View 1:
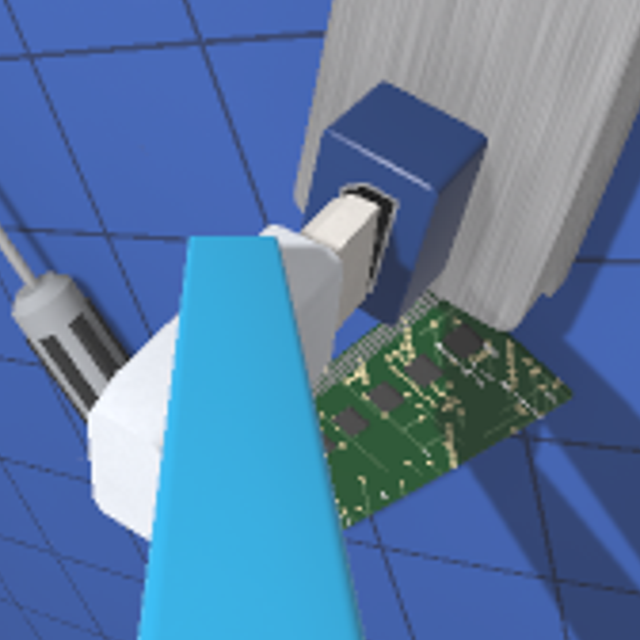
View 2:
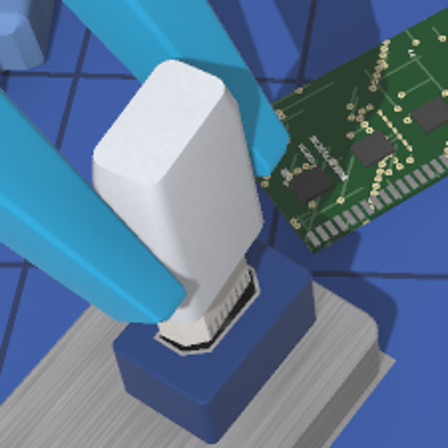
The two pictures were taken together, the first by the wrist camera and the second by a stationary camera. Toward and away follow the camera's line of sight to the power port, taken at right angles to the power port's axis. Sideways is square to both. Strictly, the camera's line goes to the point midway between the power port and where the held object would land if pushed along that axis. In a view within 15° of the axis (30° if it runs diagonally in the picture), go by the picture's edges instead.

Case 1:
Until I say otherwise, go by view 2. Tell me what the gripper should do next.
Tilt the gripped connector's back end 2 deg right, pivoting on its tip. Turn it 6 deg clockwise, as seen from its back end. Then guide it straight in.

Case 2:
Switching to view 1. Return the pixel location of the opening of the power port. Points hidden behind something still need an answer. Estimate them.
[359, 233]

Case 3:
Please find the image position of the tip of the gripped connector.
[350, 241]

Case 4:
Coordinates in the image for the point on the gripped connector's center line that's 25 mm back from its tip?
[257, 342]

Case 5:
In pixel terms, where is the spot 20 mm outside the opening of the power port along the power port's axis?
[282, 309]

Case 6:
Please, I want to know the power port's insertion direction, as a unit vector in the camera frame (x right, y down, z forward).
[0.63, -0.48, 0.61]

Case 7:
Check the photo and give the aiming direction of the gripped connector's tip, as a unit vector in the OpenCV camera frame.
[0.59, -0.49, 0.64]

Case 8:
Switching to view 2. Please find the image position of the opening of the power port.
[213, 308]

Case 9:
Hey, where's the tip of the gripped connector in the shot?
[210, 301]

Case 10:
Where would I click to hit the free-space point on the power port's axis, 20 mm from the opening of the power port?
[201, 249]

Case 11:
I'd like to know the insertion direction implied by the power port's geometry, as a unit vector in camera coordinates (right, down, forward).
[-0.09, 0.55, 0.83]

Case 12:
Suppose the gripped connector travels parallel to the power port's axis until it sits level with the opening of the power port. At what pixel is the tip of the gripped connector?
[212, 308]

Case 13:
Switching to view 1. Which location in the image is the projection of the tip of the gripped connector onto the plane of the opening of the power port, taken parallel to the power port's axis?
[359, 233]

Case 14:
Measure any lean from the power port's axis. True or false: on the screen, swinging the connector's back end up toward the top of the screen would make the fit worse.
False

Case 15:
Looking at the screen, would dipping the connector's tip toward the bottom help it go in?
Yes
